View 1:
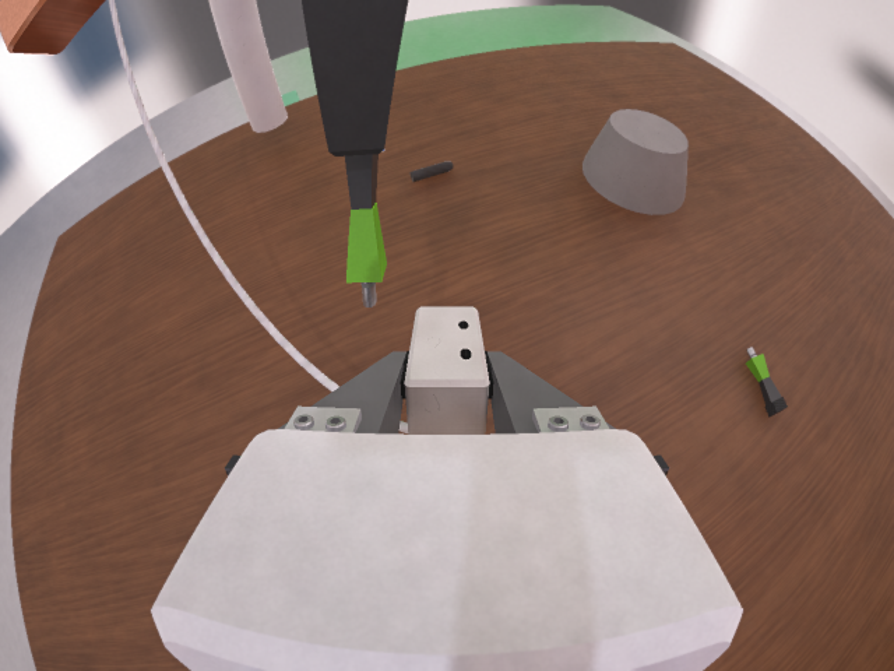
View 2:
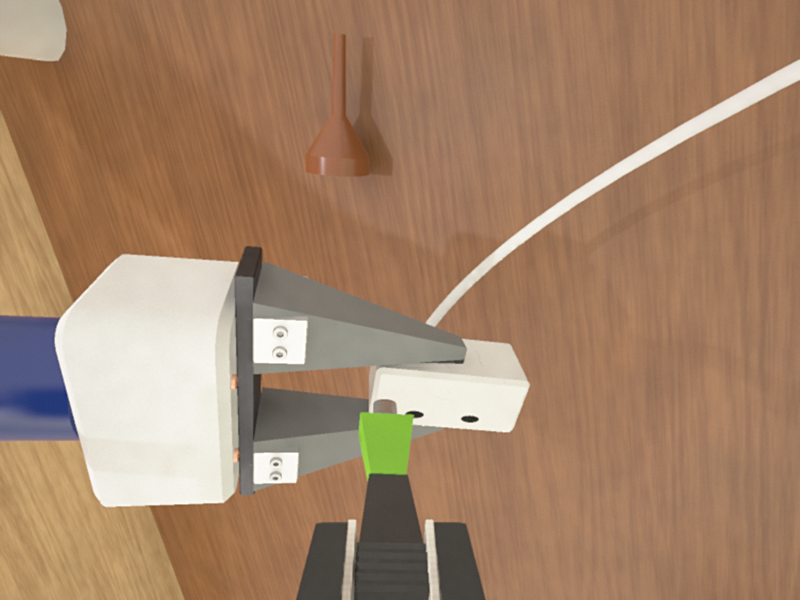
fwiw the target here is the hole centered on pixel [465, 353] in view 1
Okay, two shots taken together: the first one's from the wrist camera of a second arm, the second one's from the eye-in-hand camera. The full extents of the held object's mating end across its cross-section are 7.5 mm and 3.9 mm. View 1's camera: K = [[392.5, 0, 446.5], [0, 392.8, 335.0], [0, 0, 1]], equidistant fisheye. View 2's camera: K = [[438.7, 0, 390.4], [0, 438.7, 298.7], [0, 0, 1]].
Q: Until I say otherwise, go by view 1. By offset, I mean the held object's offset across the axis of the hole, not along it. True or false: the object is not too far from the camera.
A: True

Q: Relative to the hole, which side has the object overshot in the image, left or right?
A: Left

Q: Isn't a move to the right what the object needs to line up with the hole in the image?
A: Yes

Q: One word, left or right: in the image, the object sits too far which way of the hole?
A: left
